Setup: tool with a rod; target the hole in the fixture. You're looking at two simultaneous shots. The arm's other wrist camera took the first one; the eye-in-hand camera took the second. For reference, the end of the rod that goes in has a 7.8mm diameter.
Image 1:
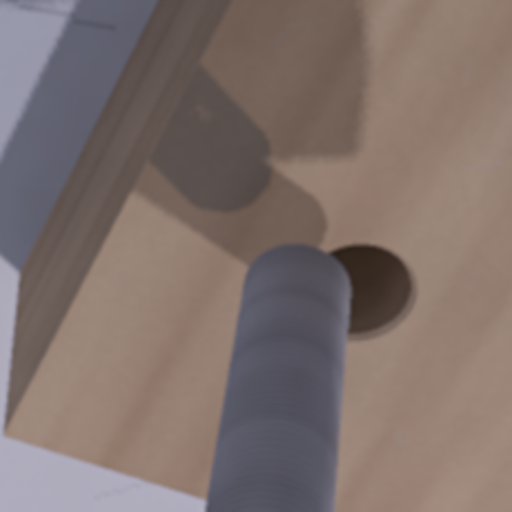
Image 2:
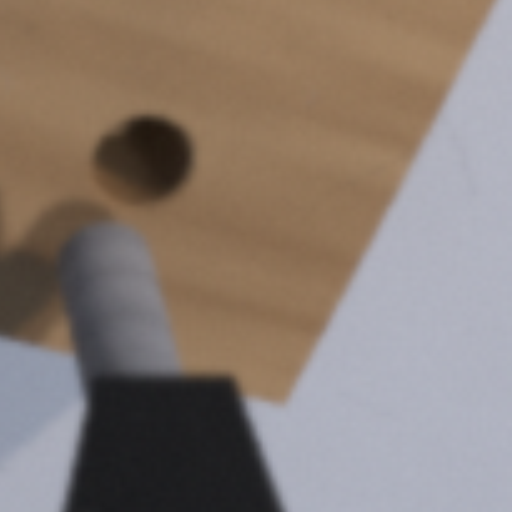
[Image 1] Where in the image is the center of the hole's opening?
(357, 292)

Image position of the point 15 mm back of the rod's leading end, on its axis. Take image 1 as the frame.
(281, 412)

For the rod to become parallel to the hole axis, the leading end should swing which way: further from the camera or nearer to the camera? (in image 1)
Nearer

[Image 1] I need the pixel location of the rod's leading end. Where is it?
(297, 283)

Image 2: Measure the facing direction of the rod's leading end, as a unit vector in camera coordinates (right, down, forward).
[-0.14, -0.57, 0.81]

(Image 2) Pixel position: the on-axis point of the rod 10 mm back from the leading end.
(120, 334)

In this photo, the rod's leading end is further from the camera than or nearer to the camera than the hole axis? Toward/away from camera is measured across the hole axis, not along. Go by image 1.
Nearer

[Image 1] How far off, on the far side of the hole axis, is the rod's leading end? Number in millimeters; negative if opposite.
-5

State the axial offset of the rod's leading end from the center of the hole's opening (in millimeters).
5

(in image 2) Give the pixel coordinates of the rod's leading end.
(101, 253)

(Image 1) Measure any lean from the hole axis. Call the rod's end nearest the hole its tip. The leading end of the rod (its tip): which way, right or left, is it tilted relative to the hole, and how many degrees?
Right, 8.3°

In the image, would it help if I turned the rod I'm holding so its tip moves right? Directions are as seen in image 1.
No

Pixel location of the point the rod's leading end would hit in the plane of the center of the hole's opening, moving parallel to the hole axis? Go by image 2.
(90, 223)

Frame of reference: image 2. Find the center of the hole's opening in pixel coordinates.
(142, 163)

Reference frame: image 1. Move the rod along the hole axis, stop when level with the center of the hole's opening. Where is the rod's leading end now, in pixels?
(292, 244)
